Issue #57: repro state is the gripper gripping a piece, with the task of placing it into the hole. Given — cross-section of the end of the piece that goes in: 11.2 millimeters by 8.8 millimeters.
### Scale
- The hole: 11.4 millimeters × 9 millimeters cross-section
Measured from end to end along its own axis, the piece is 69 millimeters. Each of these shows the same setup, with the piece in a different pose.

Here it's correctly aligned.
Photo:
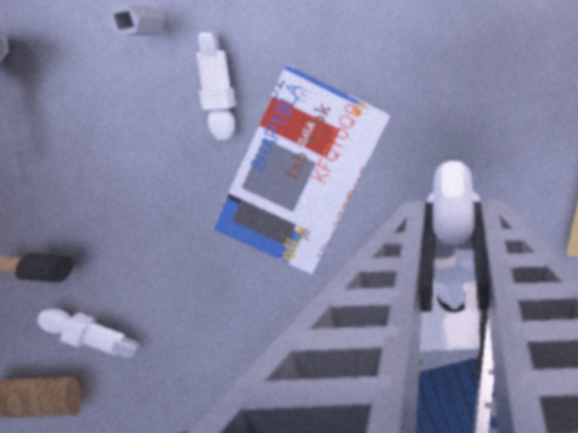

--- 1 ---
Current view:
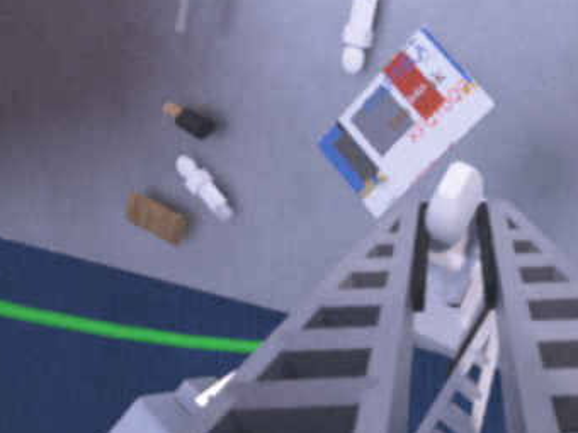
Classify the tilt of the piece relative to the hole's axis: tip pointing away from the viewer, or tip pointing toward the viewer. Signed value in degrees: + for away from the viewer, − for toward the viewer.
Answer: 0
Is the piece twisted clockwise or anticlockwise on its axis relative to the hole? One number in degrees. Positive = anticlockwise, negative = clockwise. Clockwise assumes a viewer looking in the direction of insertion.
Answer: 0
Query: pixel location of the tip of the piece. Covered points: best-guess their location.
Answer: [456, 288]
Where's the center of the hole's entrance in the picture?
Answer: [456, 288]
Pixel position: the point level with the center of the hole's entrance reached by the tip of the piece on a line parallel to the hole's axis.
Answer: [456, 288]
